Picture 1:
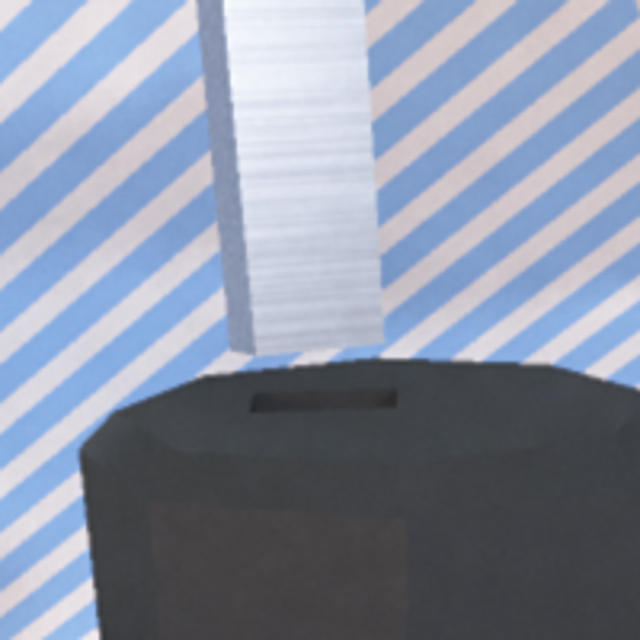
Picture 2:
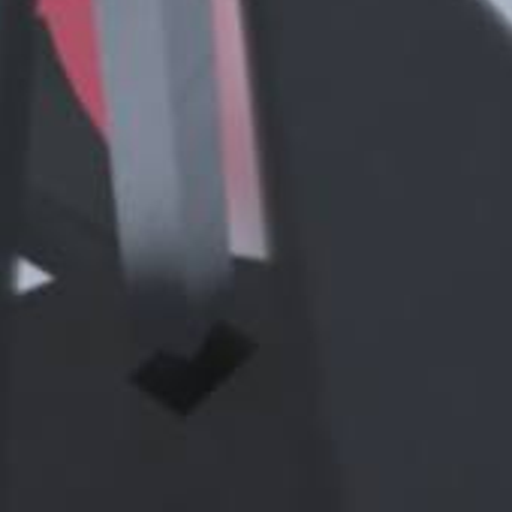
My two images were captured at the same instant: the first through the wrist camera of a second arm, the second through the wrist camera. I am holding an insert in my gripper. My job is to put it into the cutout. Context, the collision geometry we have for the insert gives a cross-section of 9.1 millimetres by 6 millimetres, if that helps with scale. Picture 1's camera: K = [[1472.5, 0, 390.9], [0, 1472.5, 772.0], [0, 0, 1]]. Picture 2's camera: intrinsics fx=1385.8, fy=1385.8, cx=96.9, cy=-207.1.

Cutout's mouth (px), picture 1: (325, 400)
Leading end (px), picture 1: (306, 347)
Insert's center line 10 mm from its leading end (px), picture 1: (294, 189)
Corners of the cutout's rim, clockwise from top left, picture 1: (253, 392), (396, 388), (402, 407), (249, 412)
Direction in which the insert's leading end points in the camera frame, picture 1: [0.06, 0.93, 0.35]
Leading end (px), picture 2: (183, 313)
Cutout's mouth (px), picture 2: (194, 362)
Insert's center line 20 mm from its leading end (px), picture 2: (166, 134)
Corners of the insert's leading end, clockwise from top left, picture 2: (174, 271), (233, 288), (193, 360), (131, 339)
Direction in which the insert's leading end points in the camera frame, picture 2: [0.10, 0.91, 0.40]
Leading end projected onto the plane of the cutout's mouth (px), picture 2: (189, 346)
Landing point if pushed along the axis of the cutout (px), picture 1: (309, 405)

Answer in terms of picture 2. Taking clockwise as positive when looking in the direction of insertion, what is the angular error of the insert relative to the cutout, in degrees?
-19°

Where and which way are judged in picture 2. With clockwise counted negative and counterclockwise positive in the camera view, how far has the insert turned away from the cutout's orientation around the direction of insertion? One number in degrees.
+19°

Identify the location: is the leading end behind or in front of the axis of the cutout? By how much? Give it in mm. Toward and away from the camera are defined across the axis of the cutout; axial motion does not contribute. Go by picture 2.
2.0 mm behind

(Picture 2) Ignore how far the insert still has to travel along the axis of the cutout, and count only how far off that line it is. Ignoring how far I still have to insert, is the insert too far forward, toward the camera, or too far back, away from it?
It's too far back.

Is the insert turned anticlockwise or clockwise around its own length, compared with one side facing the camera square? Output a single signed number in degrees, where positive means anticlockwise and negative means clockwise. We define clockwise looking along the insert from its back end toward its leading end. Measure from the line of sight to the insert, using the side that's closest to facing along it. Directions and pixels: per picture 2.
-28

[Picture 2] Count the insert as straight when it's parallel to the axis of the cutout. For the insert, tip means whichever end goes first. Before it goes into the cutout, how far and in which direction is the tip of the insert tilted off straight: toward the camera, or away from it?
2° away from the camera

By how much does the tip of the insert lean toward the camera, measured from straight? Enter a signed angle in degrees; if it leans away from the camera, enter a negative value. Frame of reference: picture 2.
-2°

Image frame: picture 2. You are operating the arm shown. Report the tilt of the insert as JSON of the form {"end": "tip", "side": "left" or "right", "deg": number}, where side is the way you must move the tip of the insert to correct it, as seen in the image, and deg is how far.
{"end": "tip", "side": "right", "deg": 4}

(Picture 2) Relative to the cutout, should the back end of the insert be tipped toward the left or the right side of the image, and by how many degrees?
Toward the left side, 4 degrees
